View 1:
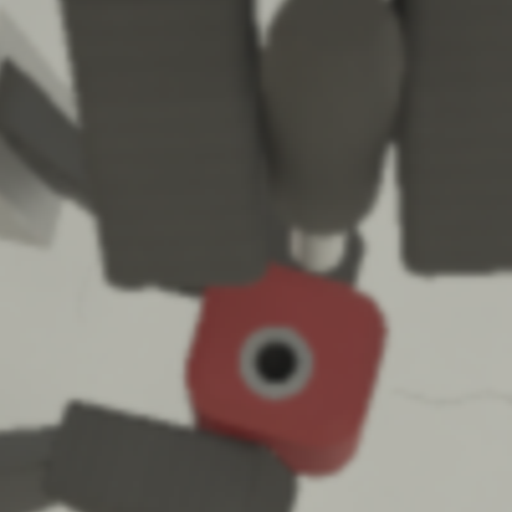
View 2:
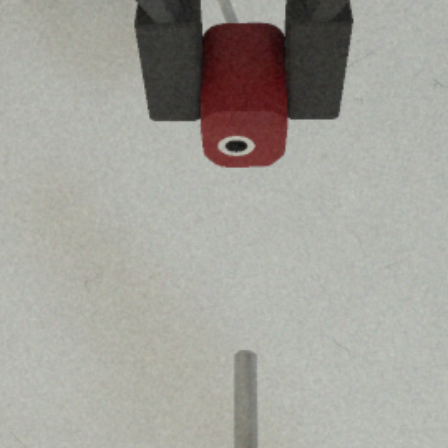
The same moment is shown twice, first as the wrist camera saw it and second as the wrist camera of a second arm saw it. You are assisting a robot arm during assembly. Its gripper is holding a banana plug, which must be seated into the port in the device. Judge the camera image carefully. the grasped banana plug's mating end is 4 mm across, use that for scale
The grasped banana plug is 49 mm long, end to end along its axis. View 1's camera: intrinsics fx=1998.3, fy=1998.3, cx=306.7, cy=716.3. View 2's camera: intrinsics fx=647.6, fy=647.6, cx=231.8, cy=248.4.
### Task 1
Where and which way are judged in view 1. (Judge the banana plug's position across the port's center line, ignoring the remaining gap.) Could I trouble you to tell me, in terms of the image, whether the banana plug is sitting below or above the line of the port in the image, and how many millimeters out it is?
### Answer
Above, 0.7 mm

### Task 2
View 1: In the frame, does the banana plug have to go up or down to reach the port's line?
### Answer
It has to go down in the frame.

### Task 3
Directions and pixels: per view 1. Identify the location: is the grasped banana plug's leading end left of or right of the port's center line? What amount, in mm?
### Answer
3.2 mm right

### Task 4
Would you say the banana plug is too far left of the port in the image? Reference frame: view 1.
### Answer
No

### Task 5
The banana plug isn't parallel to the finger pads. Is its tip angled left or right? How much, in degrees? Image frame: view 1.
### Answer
2° left
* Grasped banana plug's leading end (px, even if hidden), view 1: (317, 247)
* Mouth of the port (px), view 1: (275, 362)
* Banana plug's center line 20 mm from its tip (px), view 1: (323, 169)
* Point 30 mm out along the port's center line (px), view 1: (276, 287)
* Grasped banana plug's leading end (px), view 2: (245, 351)
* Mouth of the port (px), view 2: (236, 146)
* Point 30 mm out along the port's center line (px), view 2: (236, 293)
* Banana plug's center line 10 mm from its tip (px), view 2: (245, 410)
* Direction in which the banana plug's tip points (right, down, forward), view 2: [0.00, -0.92, 0.39]
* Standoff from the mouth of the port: 39.8 mm
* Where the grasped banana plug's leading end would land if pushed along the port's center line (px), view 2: (244, 153)
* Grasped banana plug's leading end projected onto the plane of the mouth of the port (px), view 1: (308, 355)

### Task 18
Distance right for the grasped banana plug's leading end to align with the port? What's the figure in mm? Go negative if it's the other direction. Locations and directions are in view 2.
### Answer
-1.5

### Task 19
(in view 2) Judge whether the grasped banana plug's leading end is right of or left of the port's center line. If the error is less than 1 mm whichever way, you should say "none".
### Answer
Right
